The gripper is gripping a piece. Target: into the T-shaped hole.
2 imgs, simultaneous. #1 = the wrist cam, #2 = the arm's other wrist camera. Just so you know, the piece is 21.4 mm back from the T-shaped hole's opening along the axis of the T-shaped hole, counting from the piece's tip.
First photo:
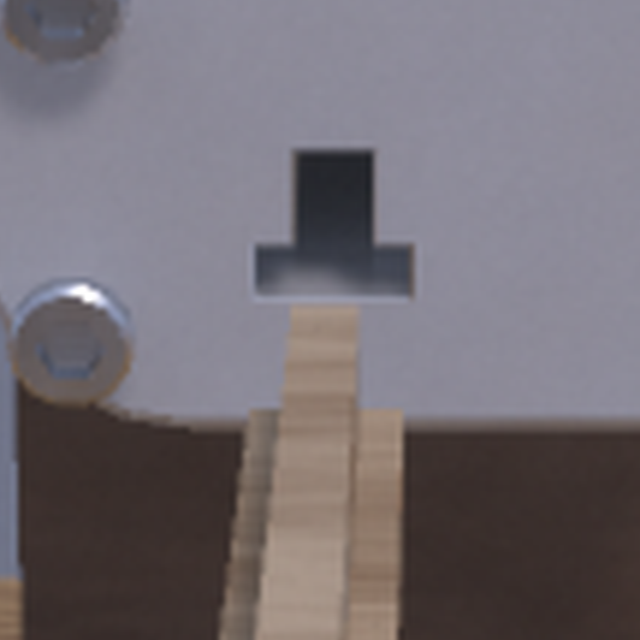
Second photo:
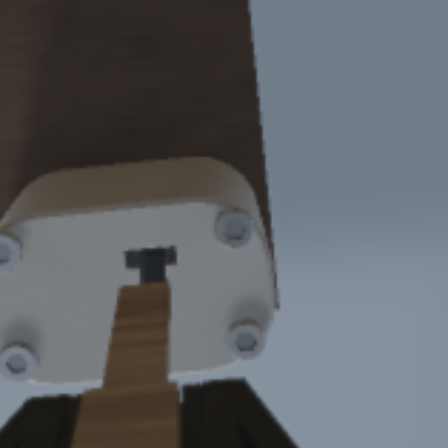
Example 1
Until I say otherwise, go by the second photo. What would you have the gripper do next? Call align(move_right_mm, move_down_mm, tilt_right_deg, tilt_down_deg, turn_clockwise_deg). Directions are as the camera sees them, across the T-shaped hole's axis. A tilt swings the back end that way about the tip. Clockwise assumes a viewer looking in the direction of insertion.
align(0.2, 0.3, 0, 0, 0)
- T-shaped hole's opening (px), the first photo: (332, 226)
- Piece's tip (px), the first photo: (326, 376)
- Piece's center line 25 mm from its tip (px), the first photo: (308, 595)
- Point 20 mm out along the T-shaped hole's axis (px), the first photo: (323, 361)
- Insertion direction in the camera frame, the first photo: [0.00, -0.27, 0.96]
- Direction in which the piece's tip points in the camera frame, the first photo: [0.01, -0.27, 0.96]
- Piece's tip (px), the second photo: (147, 308)
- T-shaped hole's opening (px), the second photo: (152, 273)
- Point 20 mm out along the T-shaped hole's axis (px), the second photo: (148, 307)
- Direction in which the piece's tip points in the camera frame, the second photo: [0.00, -0.15, 0.99]
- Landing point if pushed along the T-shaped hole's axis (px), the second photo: (151, 271)
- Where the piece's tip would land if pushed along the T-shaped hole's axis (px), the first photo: (335, 231)
